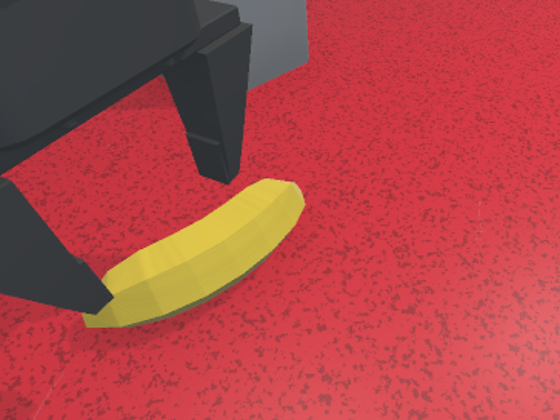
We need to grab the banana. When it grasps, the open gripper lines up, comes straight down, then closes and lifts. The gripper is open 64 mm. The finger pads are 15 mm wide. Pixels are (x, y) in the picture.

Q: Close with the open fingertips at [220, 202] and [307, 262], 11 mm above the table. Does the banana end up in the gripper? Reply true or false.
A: true
